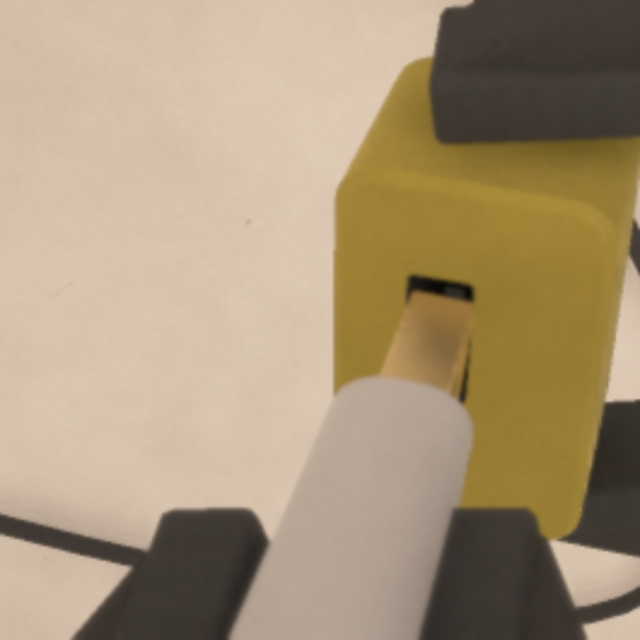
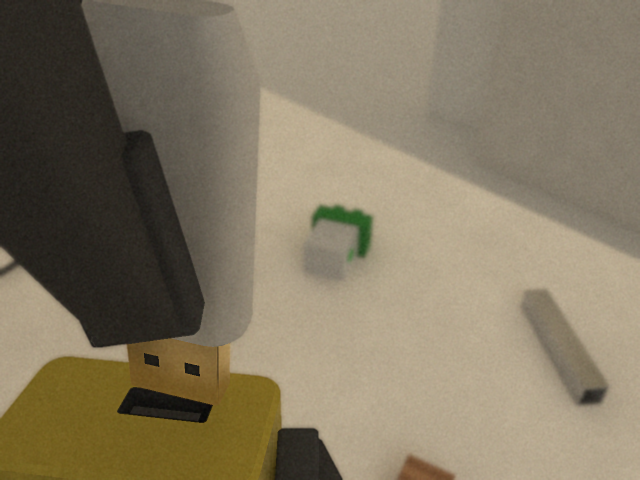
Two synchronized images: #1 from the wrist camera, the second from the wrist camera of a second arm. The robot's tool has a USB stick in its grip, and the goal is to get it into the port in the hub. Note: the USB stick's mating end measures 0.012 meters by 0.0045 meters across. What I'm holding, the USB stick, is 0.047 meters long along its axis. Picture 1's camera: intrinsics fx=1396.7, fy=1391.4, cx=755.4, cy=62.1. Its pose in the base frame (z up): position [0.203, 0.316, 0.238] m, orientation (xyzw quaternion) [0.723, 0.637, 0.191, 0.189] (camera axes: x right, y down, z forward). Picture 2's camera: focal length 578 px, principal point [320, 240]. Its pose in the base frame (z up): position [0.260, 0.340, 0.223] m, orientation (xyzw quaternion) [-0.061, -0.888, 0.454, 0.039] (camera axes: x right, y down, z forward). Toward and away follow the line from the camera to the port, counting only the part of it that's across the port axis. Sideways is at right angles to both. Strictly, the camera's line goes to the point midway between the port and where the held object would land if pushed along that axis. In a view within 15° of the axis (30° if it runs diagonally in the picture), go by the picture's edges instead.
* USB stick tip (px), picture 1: [433, 361]
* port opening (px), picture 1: [437, 341]
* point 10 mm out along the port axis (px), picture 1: [400, 440]
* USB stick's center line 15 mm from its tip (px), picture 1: [379, 516]
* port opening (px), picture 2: [167, 404]
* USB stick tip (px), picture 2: [181, 384]
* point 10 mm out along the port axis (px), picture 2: [157, 348]
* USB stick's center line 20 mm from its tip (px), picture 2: [174, 259]
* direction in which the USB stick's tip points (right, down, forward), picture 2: [-0.09, 0.84, 0.54]
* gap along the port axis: 5.0 mm
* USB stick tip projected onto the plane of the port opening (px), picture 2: [185, 411]
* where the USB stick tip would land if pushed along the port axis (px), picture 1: [450, 314]
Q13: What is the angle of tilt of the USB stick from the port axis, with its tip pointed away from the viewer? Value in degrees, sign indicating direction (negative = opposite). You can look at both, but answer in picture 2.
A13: 4.2
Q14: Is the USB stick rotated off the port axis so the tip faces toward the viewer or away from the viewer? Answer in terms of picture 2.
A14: away
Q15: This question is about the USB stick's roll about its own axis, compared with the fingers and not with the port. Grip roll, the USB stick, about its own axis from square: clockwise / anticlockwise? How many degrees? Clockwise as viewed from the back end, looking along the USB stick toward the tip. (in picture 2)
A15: clockwise, 15.1 degrees
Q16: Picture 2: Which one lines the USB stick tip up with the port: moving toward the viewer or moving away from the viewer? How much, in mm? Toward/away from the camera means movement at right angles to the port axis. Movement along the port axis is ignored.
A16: away, 2.1 mm
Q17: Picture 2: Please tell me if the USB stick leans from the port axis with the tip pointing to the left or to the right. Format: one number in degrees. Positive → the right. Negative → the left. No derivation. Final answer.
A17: -3.6
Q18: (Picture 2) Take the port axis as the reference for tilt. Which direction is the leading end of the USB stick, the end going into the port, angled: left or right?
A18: left
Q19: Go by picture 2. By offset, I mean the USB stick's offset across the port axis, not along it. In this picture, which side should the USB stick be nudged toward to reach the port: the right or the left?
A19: It should be nudged toward the left.
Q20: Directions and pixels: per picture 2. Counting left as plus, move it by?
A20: 2.2 mm
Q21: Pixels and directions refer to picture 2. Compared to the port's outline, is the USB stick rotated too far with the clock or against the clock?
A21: with
